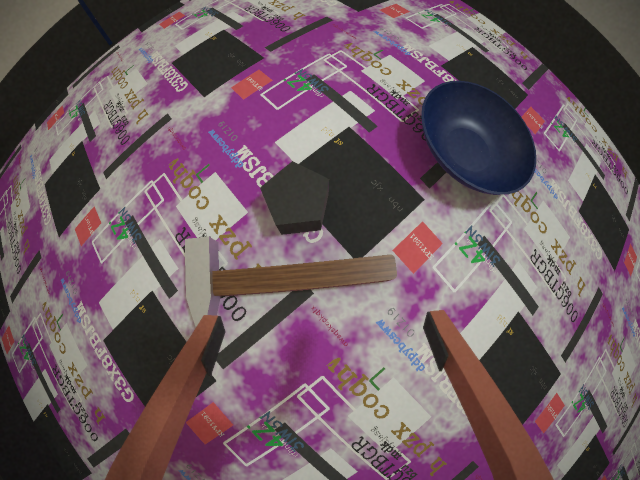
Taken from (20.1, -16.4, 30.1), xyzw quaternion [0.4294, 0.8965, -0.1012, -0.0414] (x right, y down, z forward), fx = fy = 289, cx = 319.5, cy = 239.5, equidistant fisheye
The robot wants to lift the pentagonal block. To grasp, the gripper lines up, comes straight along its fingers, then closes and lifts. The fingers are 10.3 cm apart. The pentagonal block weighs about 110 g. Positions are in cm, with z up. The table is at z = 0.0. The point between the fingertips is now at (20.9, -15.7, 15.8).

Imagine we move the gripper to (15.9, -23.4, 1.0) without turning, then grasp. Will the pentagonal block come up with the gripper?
Yes.

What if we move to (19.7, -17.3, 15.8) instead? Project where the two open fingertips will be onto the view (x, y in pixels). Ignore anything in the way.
(215, 287) and (415, 283)

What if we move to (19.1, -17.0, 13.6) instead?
(239, 285) and (413, 281)

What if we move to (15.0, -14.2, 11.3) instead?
(320, 265) and (464, 260)

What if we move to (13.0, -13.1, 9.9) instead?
(350, 256) and (478, 252)

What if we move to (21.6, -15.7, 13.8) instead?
(227, 330) and (405, 327)

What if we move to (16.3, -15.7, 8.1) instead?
(294, 272) and (423, 268)

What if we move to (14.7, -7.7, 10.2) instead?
(394, 321) and (514, 308)

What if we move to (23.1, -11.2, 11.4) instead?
(278, 387) and (431, 379)
